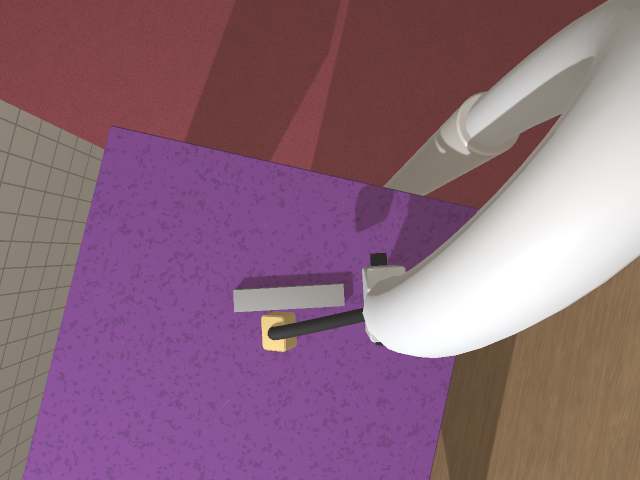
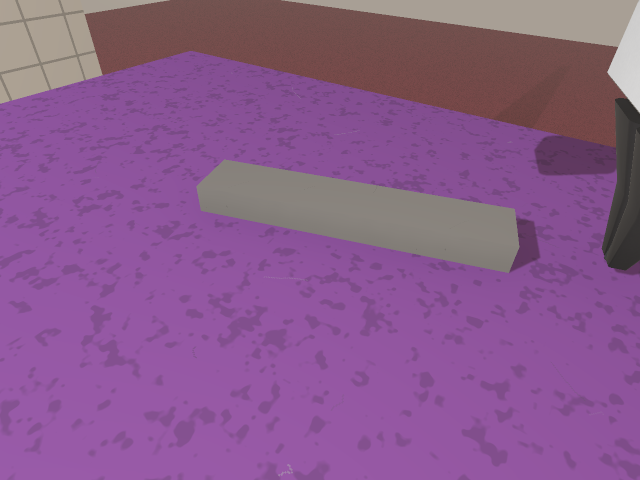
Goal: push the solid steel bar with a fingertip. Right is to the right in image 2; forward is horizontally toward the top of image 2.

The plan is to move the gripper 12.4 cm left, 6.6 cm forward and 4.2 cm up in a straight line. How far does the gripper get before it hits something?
All the way
